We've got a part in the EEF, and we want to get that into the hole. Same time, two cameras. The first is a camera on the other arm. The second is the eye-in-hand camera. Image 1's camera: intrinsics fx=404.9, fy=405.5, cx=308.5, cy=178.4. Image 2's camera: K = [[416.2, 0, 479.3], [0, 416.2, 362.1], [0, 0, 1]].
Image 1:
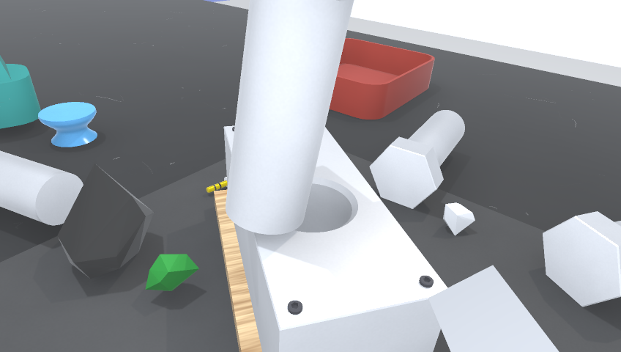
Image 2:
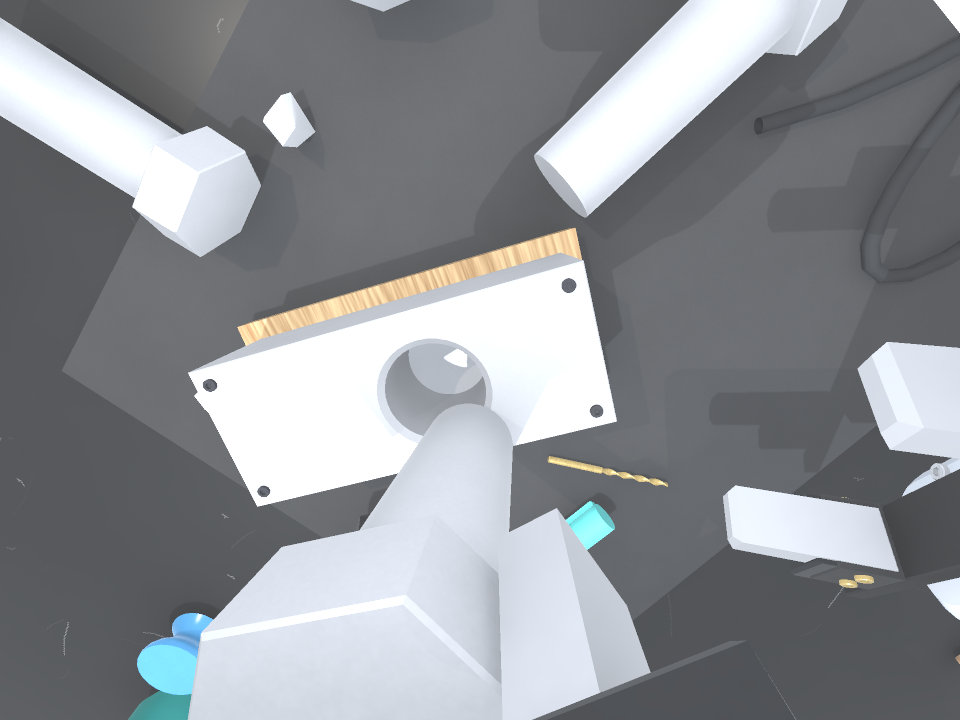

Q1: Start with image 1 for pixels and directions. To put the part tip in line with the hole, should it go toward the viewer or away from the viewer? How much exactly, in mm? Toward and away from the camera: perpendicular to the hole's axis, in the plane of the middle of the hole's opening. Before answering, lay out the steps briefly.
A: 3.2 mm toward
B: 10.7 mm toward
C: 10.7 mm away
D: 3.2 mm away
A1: Image 1: tip at (265, 210), hole at (310, 201)
Image 2: tip at (469, 445), hole at (434, 394)
Let g be the gap along the axis, d the offset away from image 1's camera, and s the offset to the right in image 1
s ≈ -15.8 mm
In image 1 it looks -4.0 mm out along the axis: 0.82 g + 0.57 d + 0.04 s = -4.0
In image 2 it looks 15.6 mm across the axis (right is positive): -0.93 d - 0.36 s = 15.6
Solving: g = 3.3 mm, d = -10.7 mm
So: C
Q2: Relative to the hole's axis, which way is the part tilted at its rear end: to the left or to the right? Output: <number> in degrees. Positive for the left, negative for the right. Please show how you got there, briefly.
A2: Tip at (265, 210)
50 mm back along its center line: (290, 65)
If it were straight, that would be at (264, 65)
The difference has a component of 25.4 px to the right
At about 3.56 px/mm, that's 25.4 / 3.56 = 7.1 mm
Its rear end leans asin(7.1 / 50) = 8° that way, so its tip points to the left
So: -8
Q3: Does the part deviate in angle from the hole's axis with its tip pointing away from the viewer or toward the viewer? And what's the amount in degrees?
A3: toward, 3°
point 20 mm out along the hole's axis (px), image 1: (313, 154)
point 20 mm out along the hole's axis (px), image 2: (423, 423)
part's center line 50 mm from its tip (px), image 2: (438, 538)
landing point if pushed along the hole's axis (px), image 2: (469, 440)
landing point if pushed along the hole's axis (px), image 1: (265, 217)
